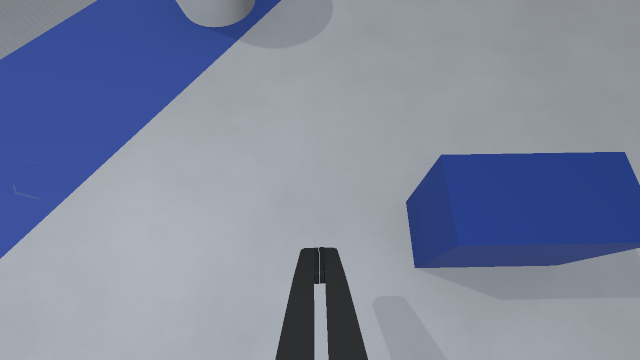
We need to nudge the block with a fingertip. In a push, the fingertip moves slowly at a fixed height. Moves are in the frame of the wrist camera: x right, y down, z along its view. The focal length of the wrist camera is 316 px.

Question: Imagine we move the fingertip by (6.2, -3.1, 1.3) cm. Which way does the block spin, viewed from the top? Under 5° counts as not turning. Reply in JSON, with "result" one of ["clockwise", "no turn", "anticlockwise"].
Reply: {"result": "clockwise"}

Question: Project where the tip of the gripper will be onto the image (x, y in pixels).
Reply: (459, 175)

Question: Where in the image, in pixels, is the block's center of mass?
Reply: (506, 217)

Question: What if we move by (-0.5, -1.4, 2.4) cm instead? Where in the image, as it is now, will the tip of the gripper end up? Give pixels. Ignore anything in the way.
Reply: (308, 211)

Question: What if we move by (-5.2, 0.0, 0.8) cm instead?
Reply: (195, 248)

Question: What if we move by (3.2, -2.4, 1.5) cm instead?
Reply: (390, 190)

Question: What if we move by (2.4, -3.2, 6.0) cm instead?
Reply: (359, 174)
